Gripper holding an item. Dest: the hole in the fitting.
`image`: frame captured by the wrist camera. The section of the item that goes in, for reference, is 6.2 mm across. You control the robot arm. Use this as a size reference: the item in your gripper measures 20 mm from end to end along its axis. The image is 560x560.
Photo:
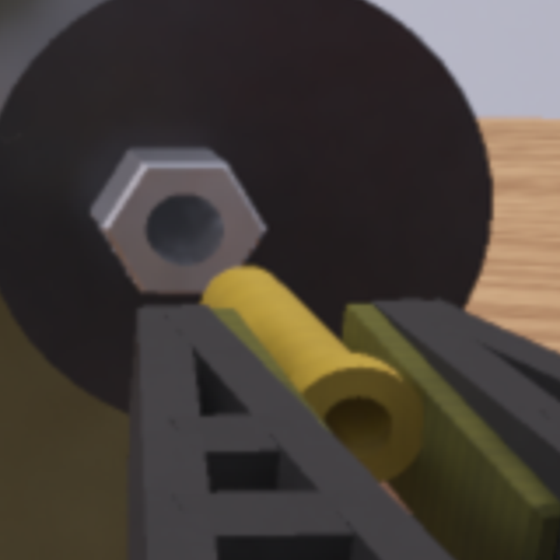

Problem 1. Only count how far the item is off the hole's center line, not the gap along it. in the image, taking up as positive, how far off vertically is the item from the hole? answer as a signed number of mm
-1.0 mm

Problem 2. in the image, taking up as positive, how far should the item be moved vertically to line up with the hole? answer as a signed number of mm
+1.0 mm

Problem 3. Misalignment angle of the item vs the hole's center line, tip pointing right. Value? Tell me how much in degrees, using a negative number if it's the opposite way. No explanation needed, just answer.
-4.3

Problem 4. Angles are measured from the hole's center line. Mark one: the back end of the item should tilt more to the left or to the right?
left

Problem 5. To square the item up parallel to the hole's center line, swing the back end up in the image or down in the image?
Up

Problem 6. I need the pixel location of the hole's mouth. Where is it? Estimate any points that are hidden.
(184, 229)

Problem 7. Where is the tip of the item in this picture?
(243, 304)

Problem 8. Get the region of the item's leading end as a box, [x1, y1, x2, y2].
[201, 267, 285, 341]

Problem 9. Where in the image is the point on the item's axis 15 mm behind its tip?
(325, 393)

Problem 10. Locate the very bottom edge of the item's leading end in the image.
(240, 342)

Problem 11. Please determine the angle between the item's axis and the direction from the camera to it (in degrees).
29.2°

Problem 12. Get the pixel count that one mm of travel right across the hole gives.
11.8

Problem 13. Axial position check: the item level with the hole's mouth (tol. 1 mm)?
No

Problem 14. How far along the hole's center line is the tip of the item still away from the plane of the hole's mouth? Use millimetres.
18.4 mm

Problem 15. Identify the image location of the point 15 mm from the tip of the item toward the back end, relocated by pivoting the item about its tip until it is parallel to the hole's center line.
(308, 375)

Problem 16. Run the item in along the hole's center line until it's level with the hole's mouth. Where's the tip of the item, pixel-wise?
(183, 240)
